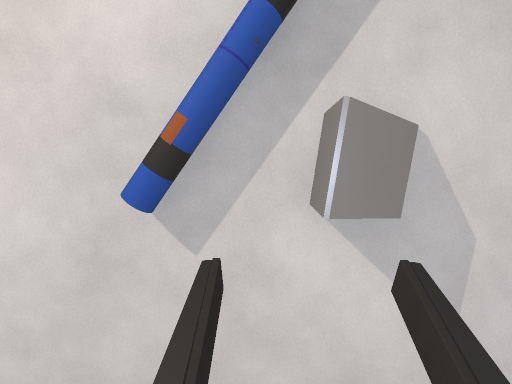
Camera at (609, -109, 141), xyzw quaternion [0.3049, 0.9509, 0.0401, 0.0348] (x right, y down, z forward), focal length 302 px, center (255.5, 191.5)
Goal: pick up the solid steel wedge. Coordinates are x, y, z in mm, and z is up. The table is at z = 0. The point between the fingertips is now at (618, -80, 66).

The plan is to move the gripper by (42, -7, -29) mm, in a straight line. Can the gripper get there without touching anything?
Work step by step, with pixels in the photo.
Path of the gripper's tip: (307, 273) to (189, 292)
Height above the table: 66 mm to 36 mm
Nothing is in the way.
Answer: Yes.

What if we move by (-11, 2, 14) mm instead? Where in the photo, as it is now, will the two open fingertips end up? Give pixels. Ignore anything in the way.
(260, 275) and (473, 278)

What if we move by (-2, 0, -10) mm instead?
(233, 256) and (385, 257)
